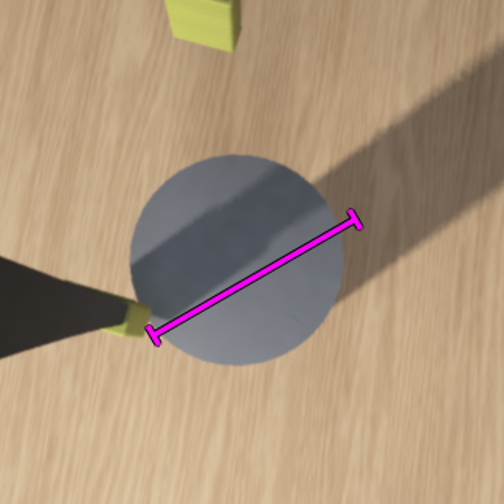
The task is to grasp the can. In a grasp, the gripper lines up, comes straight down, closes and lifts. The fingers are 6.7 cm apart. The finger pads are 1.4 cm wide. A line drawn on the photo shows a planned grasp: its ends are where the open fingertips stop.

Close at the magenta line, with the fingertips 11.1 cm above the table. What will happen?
It's held firmly, and lifts cleanly.
